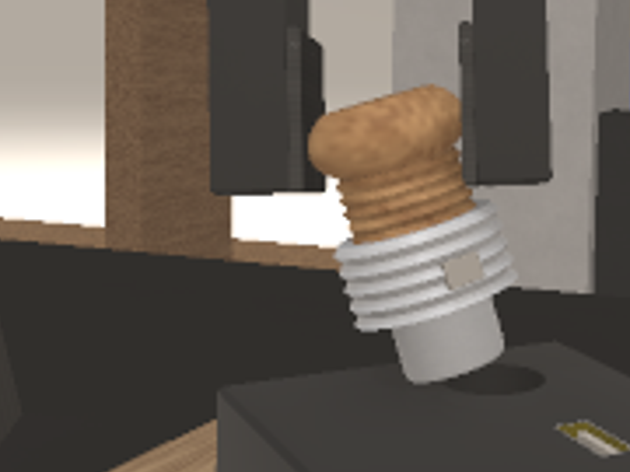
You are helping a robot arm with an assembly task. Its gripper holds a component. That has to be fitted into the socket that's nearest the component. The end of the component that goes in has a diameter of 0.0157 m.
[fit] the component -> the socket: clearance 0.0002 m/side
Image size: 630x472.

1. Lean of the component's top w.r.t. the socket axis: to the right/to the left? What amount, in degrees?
17 degrees left
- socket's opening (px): (493, 379)
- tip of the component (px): (456, 362)
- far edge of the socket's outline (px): (493, 364)
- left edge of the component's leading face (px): (409, 377)
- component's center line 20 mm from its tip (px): (419, 239)
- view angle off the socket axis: 73 degrees
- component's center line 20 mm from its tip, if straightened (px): (459, 234)
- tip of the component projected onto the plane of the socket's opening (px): (456, 378)
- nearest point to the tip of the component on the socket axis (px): (494, 363)
